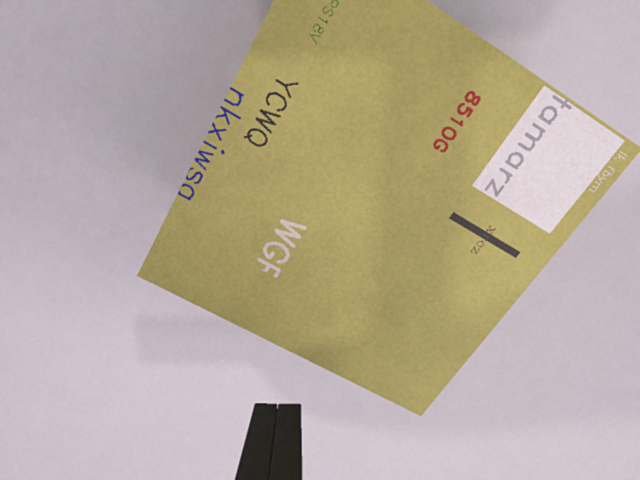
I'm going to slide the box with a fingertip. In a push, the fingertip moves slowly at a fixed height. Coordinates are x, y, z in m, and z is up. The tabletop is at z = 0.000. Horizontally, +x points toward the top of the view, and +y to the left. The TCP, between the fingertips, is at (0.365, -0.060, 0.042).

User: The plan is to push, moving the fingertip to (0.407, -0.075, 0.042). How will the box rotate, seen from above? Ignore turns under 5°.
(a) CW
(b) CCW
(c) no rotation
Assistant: c

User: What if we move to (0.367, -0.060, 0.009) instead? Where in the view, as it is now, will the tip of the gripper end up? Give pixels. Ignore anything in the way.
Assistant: (286, 352)

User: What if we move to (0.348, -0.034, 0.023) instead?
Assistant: (207, 425)

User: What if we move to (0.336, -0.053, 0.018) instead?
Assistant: (265, 441)

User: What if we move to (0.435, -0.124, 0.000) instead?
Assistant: (487, 148)

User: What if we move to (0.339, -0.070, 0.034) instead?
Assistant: (315, 472)
